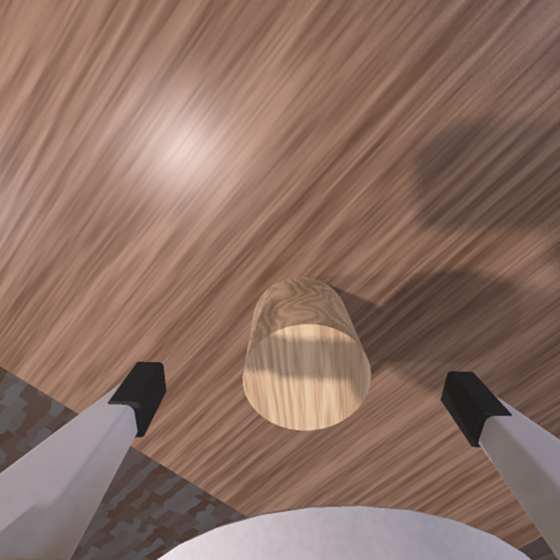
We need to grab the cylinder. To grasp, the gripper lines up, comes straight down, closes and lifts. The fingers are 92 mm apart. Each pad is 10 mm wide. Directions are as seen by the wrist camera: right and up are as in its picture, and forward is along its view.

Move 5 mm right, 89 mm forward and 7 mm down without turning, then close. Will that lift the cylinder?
Yes.

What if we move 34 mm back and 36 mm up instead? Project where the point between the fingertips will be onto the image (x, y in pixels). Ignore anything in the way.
(316, 268)

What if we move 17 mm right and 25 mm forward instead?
(340, 362)
